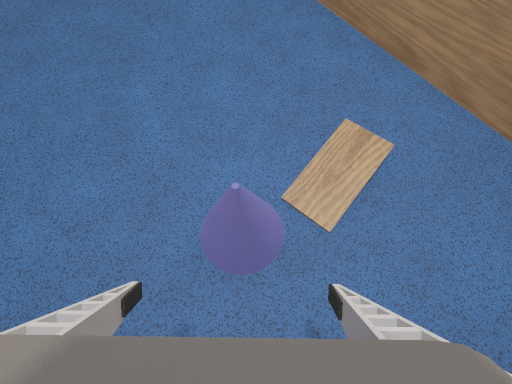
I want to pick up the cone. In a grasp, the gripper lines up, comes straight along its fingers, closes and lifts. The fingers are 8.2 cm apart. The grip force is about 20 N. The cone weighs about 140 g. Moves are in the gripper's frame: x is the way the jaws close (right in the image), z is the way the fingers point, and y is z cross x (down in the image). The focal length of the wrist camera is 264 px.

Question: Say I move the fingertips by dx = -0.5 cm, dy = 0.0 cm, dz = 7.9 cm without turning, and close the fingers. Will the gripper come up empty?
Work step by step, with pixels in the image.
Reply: Open fingertips: (183, 239) and (293, 240)
Their height above the table: 5.0 cm
Way in: clear.
Between the pads: nothing. They close 0.5 cm short of it.
Answer: Yes.

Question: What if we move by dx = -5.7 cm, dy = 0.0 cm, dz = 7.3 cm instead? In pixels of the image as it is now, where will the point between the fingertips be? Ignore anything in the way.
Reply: (164, 241)

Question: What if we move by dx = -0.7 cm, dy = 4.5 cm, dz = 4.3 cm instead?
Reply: (230, 326)

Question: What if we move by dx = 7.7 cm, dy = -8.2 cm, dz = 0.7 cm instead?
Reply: (414, 104)
